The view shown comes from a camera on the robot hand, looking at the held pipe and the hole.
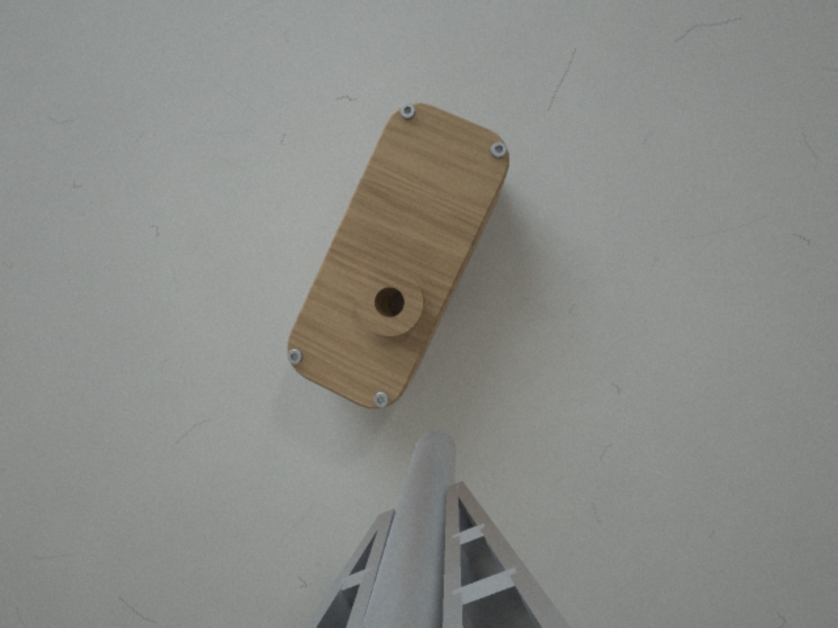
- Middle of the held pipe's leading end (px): (435, 450)
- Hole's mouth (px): (389, 302)
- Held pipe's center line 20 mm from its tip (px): (428, 495)
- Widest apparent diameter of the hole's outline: 30 px
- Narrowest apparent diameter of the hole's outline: 30 px
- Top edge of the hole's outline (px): (389, 287)
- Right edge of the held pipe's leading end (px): (456, 450)
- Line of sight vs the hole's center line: 9.9°
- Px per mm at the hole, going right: 3.2
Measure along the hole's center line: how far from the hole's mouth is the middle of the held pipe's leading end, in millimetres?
Unclear from nearly end-on: probably 32 to 46 mm. A look from the side would settle it.
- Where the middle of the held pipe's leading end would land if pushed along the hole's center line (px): (442, 411)
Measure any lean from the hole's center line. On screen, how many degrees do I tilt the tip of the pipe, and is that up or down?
2.7°, down
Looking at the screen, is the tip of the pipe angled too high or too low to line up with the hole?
Too high
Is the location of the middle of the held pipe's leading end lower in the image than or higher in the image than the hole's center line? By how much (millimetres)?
33.4 mm lower
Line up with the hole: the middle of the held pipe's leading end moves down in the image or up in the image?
Up
